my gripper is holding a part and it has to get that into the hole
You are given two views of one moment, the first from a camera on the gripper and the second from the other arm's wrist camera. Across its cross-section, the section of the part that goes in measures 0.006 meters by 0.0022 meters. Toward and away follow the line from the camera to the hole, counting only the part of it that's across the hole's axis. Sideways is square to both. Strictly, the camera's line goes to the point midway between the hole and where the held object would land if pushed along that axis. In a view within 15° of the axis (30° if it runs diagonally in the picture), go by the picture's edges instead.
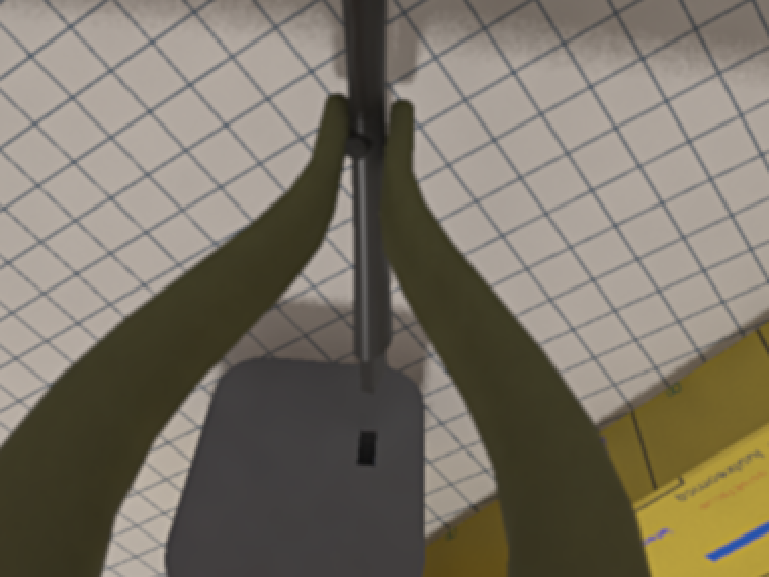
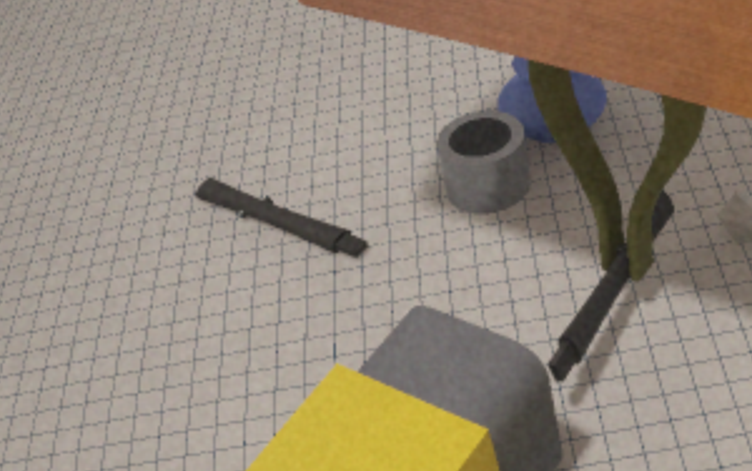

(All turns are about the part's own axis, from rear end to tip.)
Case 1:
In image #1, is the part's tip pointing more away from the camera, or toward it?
away
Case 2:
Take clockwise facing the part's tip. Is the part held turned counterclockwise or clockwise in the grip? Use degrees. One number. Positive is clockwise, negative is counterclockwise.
-18
